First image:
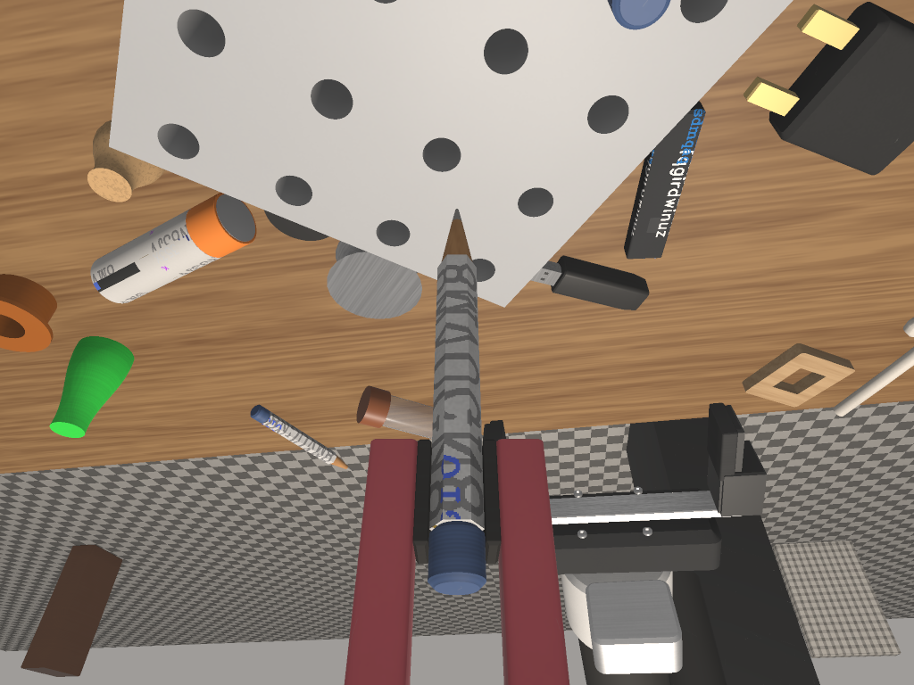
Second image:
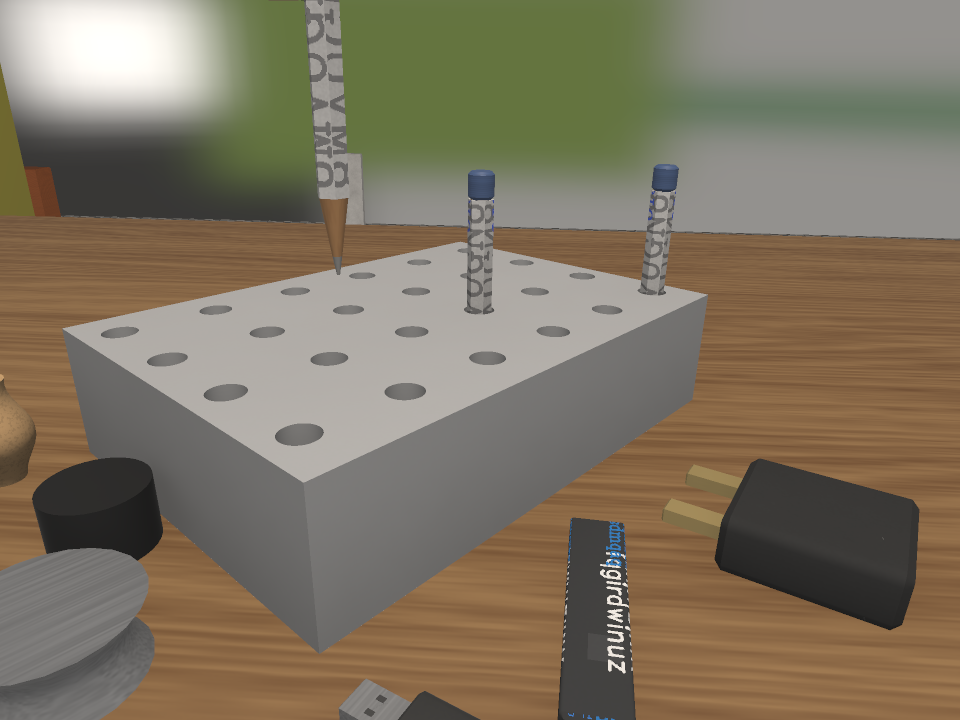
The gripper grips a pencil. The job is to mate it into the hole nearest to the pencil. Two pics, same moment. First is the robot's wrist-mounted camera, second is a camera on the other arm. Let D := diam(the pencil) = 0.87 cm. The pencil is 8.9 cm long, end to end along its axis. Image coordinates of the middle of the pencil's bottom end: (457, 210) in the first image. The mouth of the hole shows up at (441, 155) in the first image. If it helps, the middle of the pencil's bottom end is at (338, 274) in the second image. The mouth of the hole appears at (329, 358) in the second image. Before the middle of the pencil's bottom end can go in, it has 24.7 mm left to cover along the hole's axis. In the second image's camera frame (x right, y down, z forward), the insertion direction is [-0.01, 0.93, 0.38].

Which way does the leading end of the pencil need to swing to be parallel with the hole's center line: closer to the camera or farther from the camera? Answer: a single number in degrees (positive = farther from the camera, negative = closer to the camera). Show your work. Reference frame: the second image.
If it were straight, the pencil would be seen about 75° from end-on
It's seen about 75° from end-on
Its back end leans 75 - 75 = 0°
Final answer: 0

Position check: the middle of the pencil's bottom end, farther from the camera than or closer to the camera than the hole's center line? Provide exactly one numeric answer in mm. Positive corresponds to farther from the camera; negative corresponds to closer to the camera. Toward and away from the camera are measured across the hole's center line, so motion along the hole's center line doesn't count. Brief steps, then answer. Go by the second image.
The second image: leading end at (338, 274), hole at (329, 358)
The first image: leading end at (457, 210), hole at (441, 155)
Let g be the gap along the axis, d the offset away from the second image's camera, and s the offset to the right in the second image
s ≈ 4.0 mm
In the second image it looks 22.4 mm out along the axis: 0.93 g + 0.37 d = 22.4
In the first image it looks 12.7 mm out along the axis: 0.54 g - 0.75 d - 0.38 s = 12.7
Solving: g = 24.6 mm, d = -1.3 mm
Final answer: -1.3
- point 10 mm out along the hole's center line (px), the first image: (441, 176)
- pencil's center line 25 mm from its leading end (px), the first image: (457, 281)
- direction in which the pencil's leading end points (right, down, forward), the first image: [0.00, -0.77, 0.63]
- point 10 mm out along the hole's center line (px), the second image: (327, 325)
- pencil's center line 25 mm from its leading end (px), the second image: (332, 179)
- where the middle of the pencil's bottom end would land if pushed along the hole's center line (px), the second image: (343, 359)
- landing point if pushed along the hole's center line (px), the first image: (457, 154)
